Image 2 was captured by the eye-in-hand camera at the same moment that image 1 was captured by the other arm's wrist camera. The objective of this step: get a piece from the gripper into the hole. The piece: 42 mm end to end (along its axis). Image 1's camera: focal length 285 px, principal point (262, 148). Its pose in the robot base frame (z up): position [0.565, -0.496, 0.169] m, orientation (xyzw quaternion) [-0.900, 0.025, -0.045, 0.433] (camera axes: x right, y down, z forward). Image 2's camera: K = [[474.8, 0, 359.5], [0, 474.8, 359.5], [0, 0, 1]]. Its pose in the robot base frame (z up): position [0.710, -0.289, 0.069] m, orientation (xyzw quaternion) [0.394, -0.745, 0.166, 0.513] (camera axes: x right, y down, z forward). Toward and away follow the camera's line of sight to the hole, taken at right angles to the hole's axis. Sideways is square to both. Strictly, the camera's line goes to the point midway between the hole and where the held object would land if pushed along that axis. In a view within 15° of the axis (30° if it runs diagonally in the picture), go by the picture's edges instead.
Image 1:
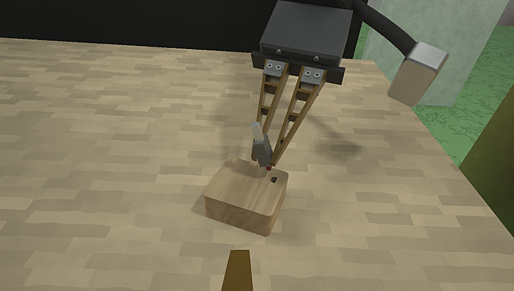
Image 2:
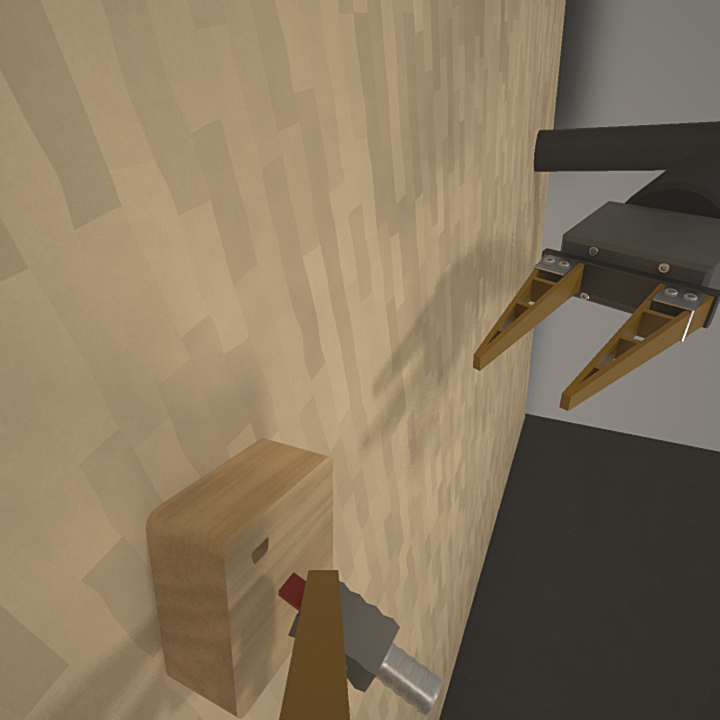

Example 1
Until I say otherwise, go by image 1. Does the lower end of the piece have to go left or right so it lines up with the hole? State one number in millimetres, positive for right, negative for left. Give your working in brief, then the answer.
Leading end at (269, 168), hole at (273, 179)
Gap along the axis ≈ 8.8 mm
Pushed straight in, it lands at (268, 176)
Its miss has a component of 5.2 px left
Scale that way ≈ 1.19 px/mm
Offset = 5.2 / 1.19 = 4.4 mm
Answer: 4.4
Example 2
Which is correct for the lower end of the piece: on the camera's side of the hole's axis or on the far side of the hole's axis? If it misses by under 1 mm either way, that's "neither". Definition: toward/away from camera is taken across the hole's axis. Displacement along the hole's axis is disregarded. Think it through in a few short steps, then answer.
Image 1: leading end at (269, 168), hole at (273, 179)
Image 2: leading end at (285, 584), hole at (261, 551)
Let g be the gap along the axis, d the offset away from image 1's camera, and s the offset to the right in image 1
s ≈ -4.3 mm
In image 1 it looks 8.5 mm out along the axis: 0.72 g + 0.7 d + 0.01 s = 8.5
In image 2 it looks 8.8 mm out along the axis: 0.87 g - 0.24 d - 0.43 s = 8.8
Solving: g = 8.8 mm, d = 3.1 mm
Answer: Far side
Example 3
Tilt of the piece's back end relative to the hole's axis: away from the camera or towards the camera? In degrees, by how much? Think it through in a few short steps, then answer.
Leading end at (269, 168)
30 mm back along its center line: (259, 138)
If it were straight, that would be at (272, 139)
The difference has a component of 1.6 px away from the camera
At about 0.78 px/mm, that's 1.6 / 0.78 = 2.1 mm
Its back end leans asin(2.1 / 30) = 4° that way, so its leading end points towards the camera
Answer: 4° away
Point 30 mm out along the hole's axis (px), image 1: (276, 151)
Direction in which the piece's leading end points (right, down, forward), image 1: [0.27, 0.81, 0.51]
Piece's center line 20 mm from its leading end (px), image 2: (351, 634)
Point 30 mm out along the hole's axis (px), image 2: (364, 593)
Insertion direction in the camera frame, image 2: [-0.89, -0.16, 0.42]
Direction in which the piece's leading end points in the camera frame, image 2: [-0.84, -0.47, 0.28]
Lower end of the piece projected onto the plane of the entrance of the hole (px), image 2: (256, 572)
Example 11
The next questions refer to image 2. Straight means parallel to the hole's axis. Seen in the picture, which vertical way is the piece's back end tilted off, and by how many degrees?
Down, 13°
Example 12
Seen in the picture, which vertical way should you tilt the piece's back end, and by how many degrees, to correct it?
Up, 13°
